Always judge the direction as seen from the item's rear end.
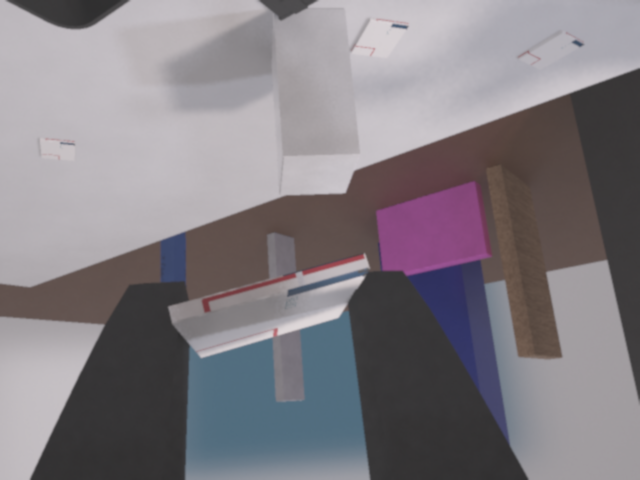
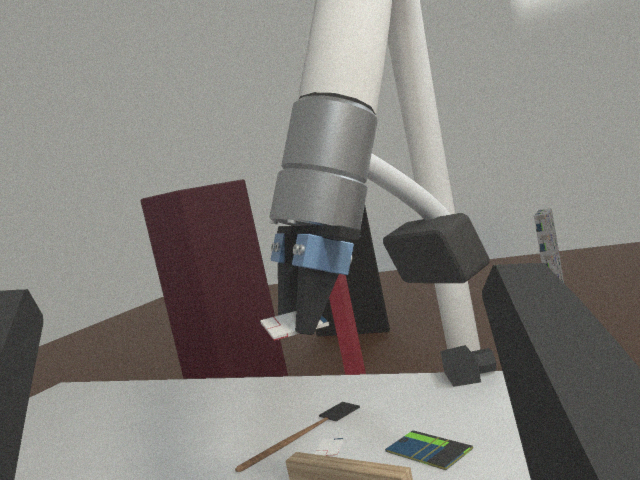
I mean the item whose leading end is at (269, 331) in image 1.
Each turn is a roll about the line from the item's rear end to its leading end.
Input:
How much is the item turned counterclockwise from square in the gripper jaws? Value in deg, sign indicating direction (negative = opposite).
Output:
13

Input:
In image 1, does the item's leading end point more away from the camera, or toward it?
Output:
away
